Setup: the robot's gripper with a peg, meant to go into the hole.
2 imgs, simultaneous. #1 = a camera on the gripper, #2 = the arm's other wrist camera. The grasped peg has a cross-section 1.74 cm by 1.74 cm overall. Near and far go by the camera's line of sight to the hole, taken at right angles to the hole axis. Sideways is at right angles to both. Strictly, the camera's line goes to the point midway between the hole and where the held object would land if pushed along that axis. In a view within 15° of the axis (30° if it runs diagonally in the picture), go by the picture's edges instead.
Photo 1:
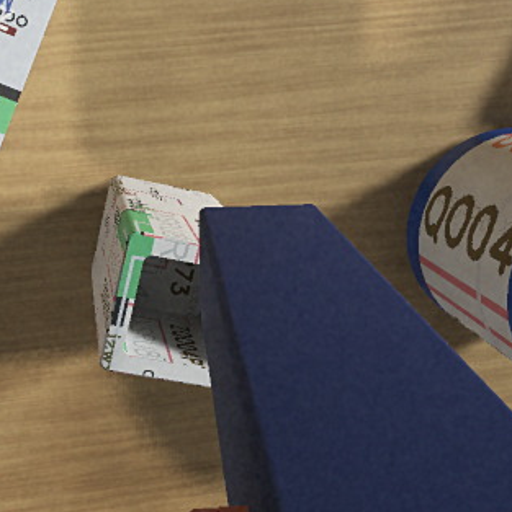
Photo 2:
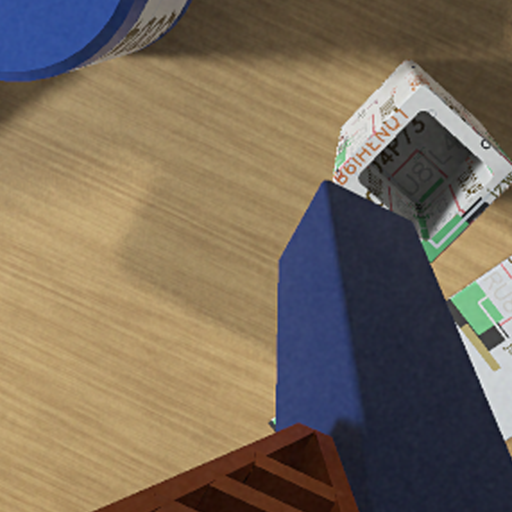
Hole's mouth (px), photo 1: (185, 314)
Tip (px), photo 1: (258, 263)
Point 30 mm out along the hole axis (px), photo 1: (215, 386)
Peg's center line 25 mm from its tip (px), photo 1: (282, 317)
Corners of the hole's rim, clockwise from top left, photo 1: (144, 253), (248, 273), (224, 371), (122, 354)
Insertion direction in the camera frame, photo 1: [-0.13, -0.20, 0.97]
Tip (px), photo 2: (345, 244)
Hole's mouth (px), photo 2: (424, 176)
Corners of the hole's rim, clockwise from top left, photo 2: (423, 107), (496, 174), (426, 243), (354, 178)
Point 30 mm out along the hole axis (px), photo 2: (437, 217)
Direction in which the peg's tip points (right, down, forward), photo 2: [0.03, -0.25, 0.97]
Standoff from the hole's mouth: 18.5 mm
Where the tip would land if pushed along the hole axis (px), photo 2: (347, 217)
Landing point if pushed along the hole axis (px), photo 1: (234, 233)
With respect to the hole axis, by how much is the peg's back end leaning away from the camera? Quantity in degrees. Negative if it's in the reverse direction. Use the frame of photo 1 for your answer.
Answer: -4
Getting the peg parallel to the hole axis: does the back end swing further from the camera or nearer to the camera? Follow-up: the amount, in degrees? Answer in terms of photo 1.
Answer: 4° further
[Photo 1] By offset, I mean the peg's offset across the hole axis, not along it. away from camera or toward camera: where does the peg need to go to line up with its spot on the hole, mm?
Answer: away from camera, 8.0 mm
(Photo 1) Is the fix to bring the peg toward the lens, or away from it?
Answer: Away from the lens, 8.0 mm.
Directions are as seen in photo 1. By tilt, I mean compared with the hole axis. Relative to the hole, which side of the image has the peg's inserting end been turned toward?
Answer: Right
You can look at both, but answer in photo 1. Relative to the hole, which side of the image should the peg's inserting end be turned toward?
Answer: Left
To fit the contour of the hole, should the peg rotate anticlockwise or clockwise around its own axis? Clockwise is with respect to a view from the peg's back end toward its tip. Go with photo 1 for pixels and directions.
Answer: Clockwise
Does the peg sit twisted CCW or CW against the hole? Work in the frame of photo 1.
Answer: It sits twisted 14° CCW.
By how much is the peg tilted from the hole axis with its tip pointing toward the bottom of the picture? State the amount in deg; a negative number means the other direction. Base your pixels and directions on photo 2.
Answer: -4
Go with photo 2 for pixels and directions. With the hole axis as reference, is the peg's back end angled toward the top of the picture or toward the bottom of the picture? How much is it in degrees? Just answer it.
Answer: 4° down
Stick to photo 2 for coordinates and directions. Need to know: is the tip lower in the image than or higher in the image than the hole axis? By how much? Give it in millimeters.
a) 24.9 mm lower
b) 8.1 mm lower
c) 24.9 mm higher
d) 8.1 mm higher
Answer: b
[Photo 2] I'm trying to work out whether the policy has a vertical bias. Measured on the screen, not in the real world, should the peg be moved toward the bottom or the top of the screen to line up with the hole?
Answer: Top
